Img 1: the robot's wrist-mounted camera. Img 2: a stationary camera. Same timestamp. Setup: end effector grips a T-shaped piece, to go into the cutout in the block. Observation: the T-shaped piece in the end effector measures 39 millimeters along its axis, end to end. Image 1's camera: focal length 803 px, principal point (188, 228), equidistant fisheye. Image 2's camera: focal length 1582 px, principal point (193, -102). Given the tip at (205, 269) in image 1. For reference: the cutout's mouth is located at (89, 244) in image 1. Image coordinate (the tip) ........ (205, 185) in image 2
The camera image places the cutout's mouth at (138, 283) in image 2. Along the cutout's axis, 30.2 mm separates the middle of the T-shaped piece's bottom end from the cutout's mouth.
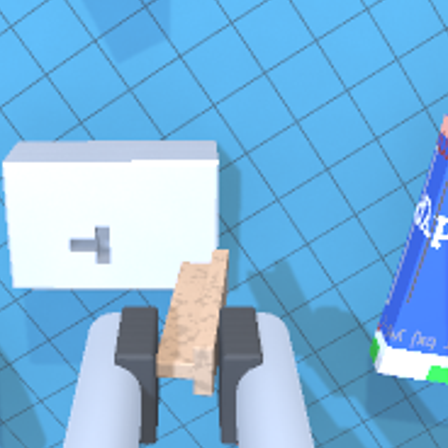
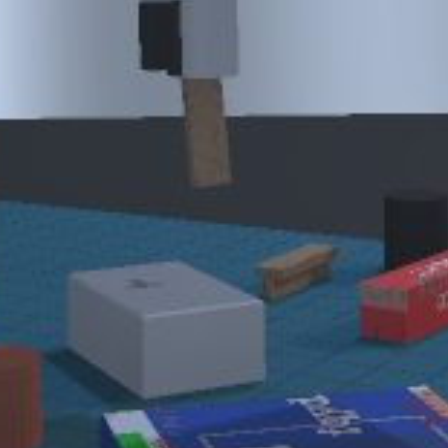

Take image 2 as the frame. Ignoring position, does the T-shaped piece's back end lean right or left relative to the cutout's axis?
Left
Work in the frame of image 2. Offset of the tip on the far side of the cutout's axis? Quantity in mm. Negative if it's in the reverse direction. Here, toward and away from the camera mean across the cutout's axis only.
-23.0
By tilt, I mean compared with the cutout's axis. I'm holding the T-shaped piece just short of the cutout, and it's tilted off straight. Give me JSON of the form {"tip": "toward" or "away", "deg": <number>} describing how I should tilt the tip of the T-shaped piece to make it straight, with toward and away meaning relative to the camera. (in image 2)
{"tip": "away", "deg": 5}
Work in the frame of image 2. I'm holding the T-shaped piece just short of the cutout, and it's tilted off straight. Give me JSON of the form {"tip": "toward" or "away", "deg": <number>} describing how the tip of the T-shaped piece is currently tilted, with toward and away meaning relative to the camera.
{"tip": "toward", "deg": 5}
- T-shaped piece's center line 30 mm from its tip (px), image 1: (190, 343)
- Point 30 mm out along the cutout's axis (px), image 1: (74, 297)
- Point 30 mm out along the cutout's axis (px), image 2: (137, 172)
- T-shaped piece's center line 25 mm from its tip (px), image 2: (196, 87)
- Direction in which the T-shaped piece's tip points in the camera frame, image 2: [0.10, 0.99, -0.09]
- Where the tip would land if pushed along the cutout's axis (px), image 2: (207, 303)
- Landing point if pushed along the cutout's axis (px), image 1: (202, 219)
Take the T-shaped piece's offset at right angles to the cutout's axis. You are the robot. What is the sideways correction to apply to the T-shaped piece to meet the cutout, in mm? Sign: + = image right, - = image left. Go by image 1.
-27.0 mm
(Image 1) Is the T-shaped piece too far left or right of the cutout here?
right
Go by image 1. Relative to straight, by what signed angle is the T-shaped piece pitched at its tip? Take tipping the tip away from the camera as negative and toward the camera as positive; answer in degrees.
+3°
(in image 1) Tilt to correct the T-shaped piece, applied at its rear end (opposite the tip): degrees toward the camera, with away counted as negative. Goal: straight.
3°
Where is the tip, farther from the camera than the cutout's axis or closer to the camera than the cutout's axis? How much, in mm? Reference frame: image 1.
Closer, 10.9 mm
